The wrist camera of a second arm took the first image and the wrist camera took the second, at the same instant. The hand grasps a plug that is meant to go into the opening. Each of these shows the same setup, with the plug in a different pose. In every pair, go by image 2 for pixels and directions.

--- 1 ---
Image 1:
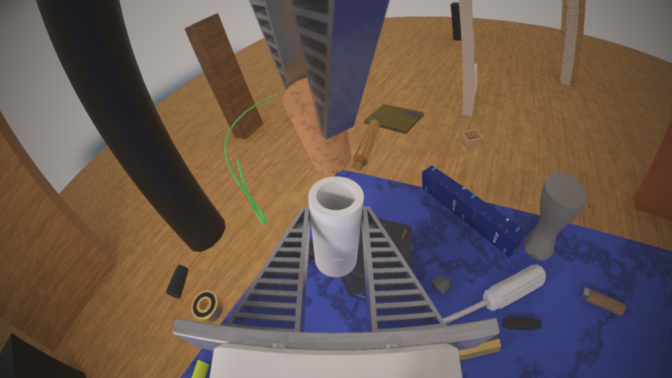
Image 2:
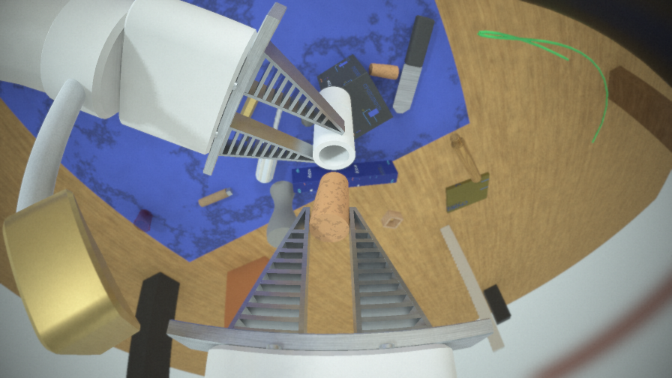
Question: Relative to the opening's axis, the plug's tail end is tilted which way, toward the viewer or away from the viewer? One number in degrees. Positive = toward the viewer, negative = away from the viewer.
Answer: 16
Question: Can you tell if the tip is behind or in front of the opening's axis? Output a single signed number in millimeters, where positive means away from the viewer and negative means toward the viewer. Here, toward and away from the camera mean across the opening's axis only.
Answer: -2
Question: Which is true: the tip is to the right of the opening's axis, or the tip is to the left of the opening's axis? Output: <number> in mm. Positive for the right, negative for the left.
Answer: 0
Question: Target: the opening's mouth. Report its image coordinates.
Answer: [333, 156]
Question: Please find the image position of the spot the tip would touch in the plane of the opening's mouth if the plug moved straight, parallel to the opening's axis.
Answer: [333, 153]

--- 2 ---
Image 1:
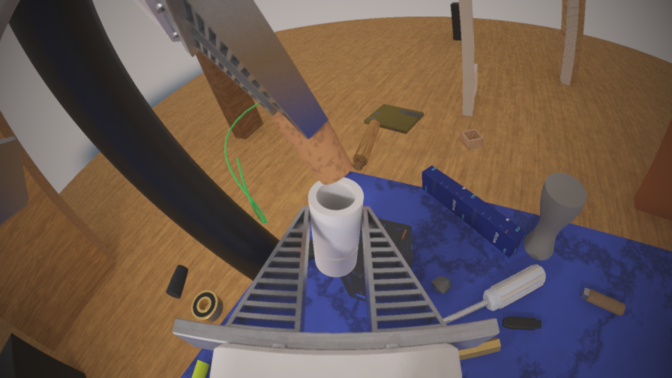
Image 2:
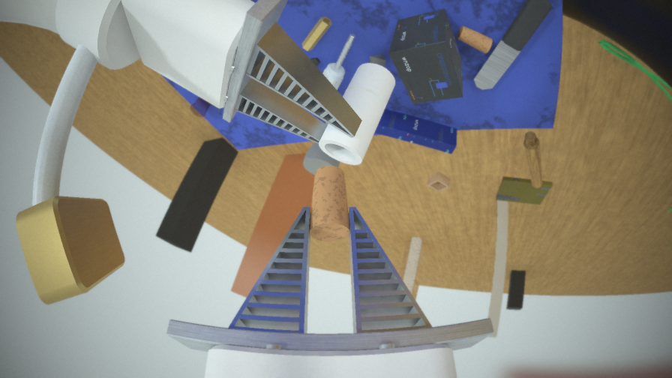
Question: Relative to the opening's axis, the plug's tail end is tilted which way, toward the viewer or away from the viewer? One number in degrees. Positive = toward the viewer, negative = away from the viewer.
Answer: 26
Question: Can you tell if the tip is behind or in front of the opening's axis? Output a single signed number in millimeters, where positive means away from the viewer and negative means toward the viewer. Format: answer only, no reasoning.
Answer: 0
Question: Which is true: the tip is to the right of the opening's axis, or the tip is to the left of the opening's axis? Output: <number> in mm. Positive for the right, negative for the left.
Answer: 0
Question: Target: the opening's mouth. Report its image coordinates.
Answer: [340, 152]
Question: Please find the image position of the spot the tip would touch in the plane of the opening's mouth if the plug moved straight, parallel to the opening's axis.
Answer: [340, 152]

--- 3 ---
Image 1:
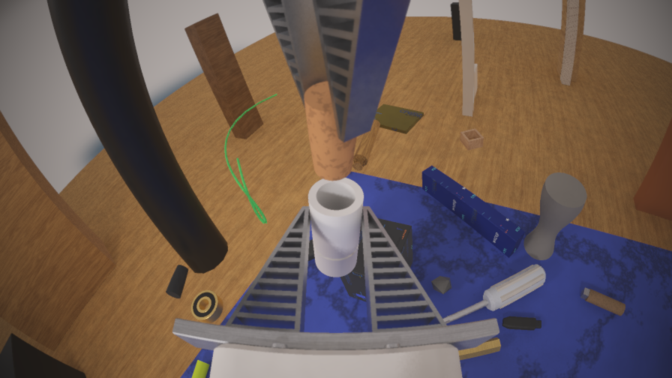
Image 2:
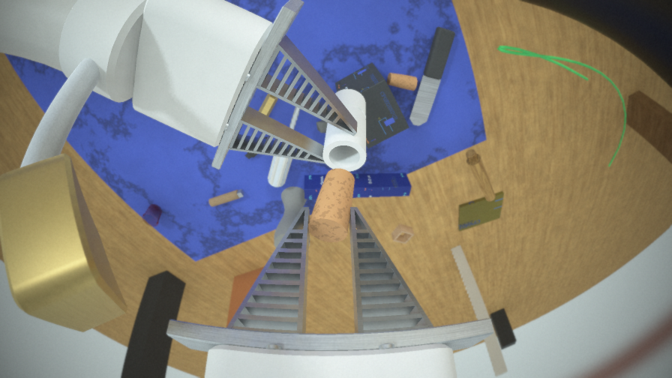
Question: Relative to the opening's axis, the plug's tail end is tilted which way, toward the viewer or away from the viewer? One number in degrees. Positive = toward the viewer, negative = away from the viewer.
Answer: 4
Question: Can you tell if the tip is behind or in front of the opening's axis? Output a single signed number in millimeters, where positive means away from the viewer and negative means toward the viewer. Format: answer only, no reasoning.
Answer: -2
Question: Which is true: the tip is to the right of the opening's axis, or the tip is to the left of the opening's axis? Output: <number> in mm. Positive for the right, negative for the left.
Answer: -1
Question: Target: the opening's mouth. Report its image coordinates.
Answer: [344, 156]
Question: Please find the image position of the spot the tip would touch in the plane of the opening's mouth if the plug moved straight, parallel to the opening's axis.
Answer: [342, 154]
